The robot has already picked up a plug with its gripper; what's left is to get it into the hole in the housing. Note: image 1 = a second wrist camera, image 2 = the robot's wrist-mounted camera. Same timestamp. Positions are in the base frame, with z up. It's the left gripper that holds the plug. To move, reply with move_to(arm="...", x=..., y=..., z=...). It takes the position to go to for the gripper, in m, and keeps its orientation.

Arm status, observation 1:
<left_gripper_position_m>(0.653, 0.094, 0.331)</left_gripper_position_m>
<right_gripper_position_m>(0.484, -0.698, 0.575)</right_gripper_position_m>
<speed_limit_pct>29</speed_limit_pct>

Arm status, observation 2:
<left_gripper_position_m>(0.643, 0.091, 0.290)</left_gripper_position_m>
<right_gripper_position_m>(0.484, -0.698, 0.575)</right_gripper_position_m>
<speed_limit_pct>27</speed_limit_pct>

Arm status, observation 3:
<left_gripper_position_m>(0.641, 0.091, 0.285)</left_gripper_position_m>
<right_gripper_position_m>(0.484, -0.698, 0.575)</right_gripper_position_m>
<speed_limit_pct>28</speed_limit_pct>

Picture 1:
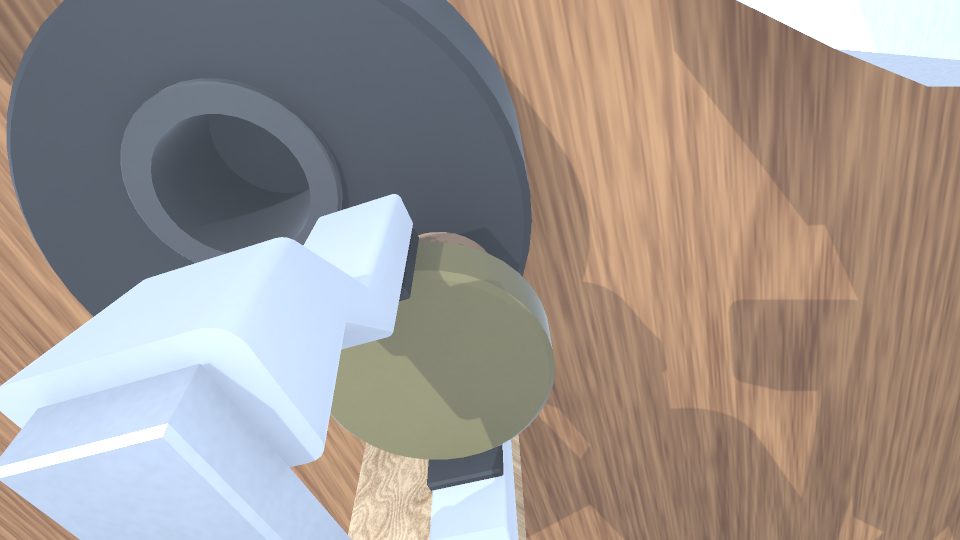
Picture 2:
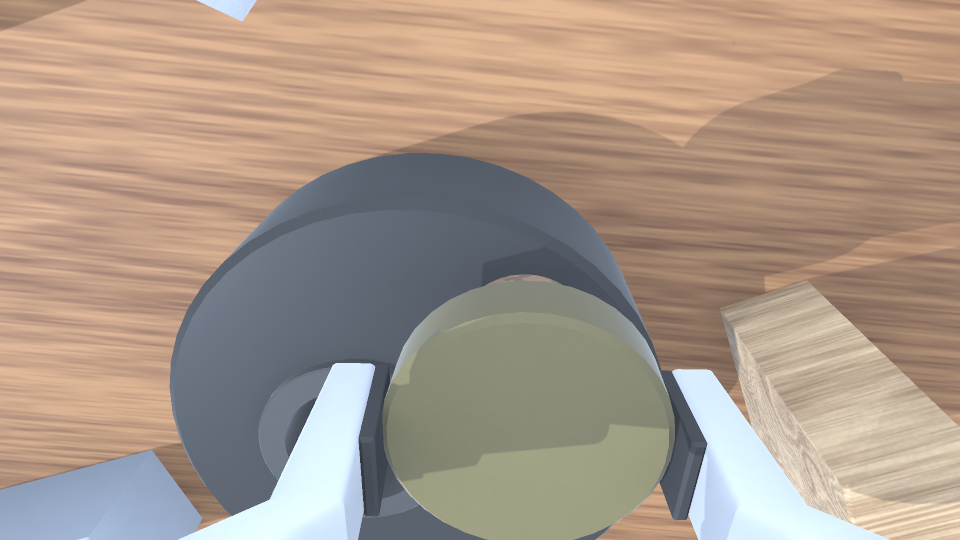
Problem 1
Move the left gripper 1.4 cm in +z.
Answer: move_to(arm="left", x=0.641, y=0.091, z=0.299)
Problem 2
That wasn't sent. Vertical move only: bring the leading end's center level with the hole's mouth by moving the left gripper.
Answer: move_to(arm="left", x=0.641, y=0.091, z=0.284)
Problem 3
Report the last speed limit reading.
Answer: 28%
